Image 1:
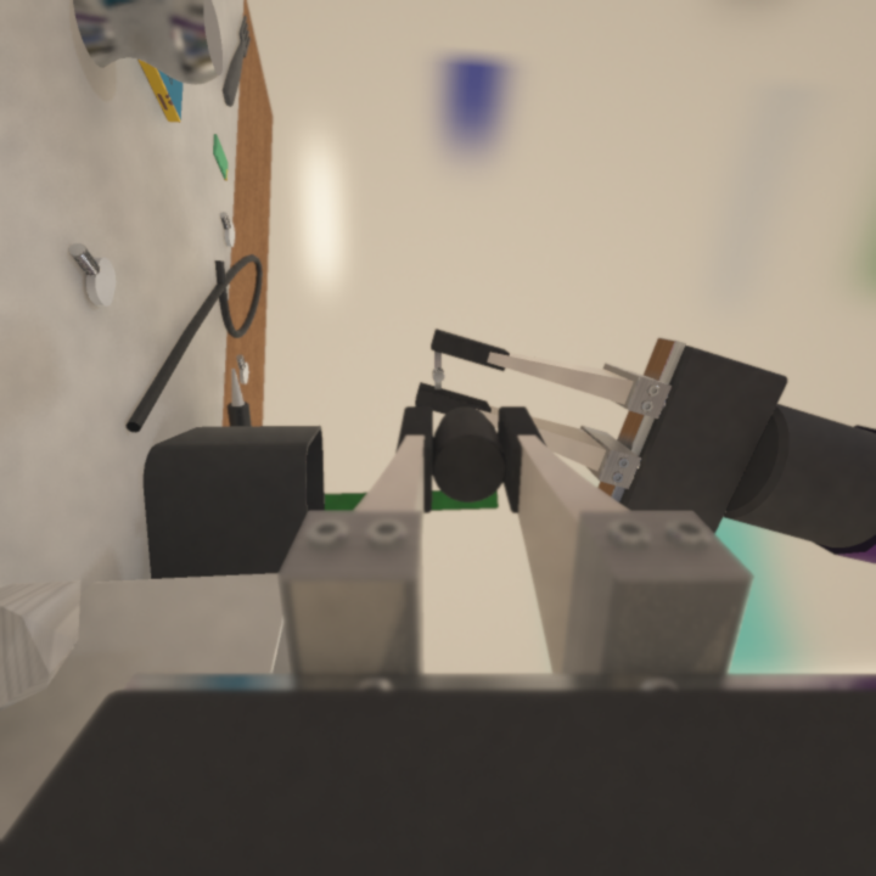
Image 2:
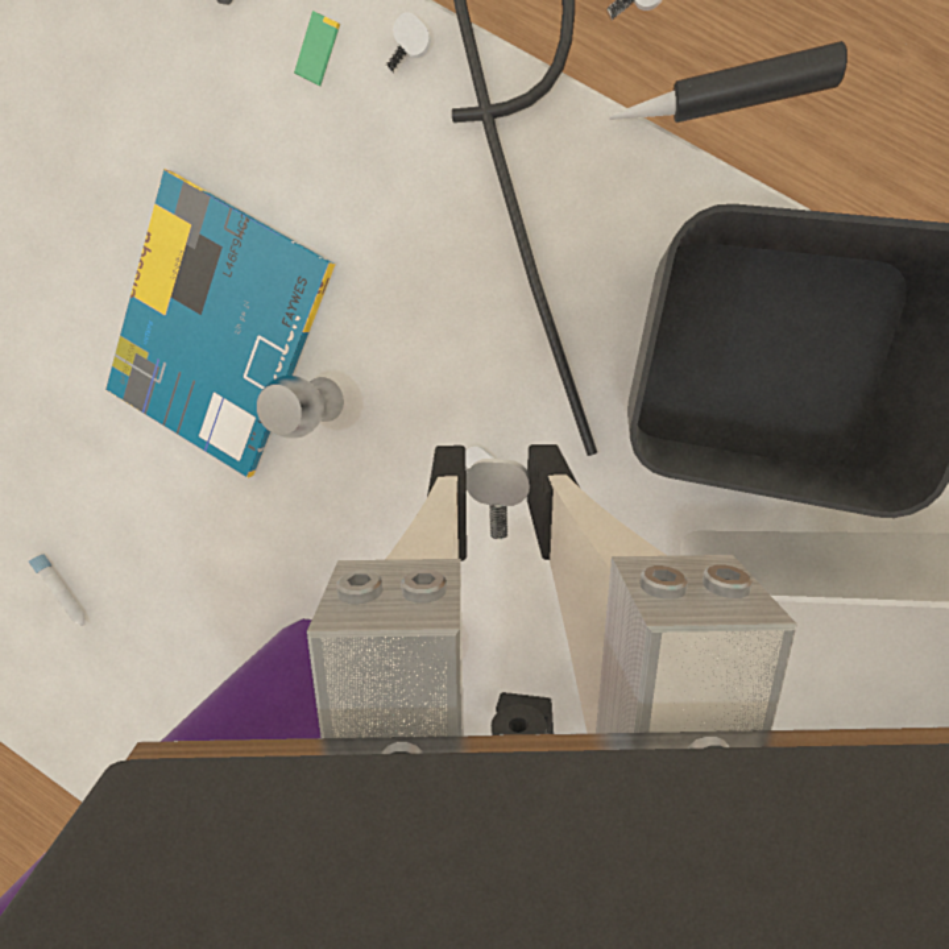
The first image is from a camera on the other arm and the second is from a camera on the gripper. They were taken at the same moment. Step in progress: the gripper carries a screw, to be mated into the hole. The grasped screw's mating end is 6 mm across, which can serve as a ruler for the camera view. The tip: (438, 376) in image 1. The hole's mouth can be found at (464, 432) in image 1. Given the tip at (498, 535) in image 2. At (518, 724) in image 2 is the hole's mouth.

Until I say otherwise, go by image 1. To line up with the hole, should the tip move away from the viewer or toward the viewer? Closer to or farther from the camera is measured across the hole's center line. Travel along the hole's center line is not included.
Away

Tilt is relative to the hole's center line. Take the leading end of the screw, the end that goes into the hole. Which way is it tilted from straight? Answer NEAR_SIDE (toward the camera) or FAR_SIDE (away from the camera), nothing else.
NEAR_SIDE

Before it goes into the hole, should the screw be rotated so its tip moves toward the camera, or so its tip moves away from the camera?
It should be rotated so its tip moves away from the camera.

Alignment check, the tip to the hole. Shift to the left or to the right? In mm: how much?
Right, 8.9 mm
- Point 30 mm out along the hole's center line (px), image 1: (460, 407)
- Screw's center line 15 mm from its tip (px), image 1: (438, 371)
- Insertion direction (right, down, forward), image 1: [0.00, 0.36, -0.93]
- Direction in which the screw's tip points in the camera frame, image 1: [0.02, 0.30, -0.96]
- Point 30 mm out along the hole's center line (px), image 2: (511, 654)
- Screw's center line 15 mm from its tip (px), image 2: (498, 492)
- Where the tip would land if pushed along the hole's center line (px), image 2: (515, 704)
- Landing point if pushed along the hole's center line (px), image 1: (438, 424)

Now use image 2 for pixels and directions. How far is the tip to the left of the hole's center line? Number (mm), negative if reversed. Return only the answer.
0.4
